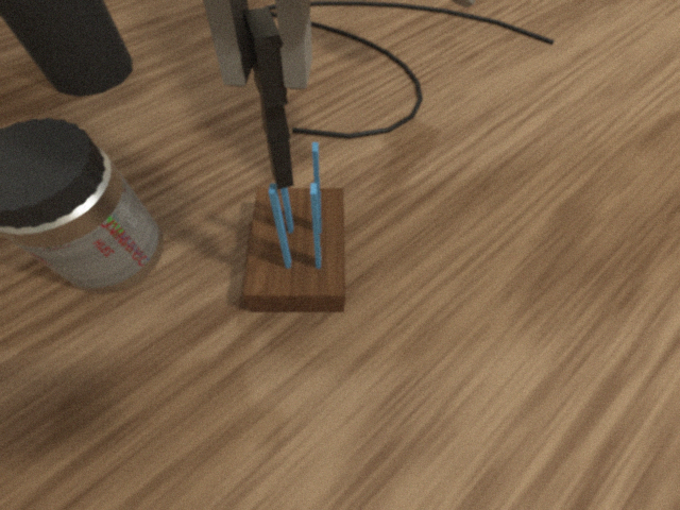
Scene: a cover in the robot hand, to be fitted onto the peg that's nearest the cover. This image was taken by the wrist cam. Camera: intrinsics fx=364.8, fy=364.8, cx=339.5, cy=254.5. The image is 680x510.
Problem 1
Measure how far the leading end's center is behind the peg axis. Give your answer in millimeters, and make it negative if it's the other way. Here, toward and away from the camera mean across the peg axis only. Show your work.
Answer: Leading end at [282, 179], peg at [272, 188]
Gap along the axis ≈ 0.7 mm
Pushed straight on, it lands at [283, 180]
Its miss has a component of 5.8 px away from the viewer
Scale that way ≈ 1.95 px/mm
Offset = 5.8 / 1.95 = 3.0 mm
=> 3.0

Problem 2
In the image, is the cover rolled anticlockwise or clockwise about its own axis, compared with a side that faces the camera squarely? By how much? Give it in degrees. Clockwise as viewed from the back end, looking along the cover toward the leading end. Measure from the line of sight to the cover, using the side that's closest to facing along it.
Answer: 9° anticlockwise

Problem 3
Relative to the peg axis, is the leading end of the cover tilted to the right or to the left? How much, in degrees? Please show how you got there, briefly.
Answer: Leading end at [282, 179]
50 mm back along its center line: [266, 58]
If it were straight, that would be at [262, 57]
The difference has a component of 3.8 px to the right
At about 3.64 px/mm, that's 3.8 / 3.64 = 1.0 mm
Its back end leans asin(1.0 / 50) = 1° that way, so its leading end points to the left
=> 1° left

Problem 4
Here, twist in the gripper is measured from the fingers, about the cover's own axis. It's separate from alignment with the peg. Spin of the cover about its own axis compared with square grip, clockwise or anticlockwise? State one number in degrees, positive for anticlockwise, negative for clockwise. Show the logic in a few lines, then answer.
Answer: Across its leading end, its midline runs from [274, 181] to [290, 177]
Square in the fingers, that would run from [274, 178] to [291, 180]
So it's rolled about 23° anticlockwise
=> 23

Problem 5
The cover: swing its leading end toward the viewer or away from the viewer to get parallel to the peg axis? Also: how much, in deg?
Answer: 0°

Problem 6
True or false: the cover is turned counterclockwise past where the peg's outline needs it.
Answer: True

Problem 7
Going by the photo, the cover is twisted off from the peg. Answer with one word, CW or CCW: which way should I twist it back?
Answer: CW
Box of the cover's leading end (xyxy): [271, 169, 294, 190]
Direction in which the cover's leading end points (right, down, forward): [-0.04, 0.49, 0.87]
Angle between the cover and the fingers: 6°
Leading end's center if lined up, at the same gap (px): [272, 187]
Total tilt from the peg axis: 1°
